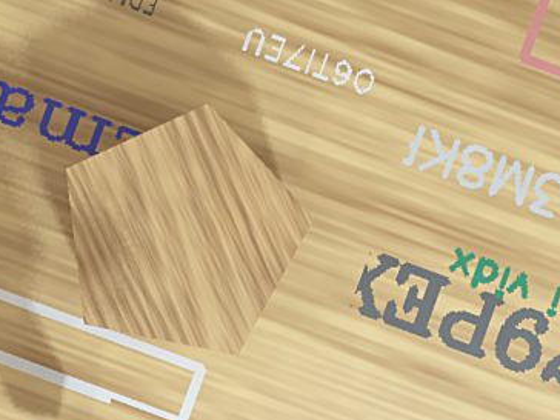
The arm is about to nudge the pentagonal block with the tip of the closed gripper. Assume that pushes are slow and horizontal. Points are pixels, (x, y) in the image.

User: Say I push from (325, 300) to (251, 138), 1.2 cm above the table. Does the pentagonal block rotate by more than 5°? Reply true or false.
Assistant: true
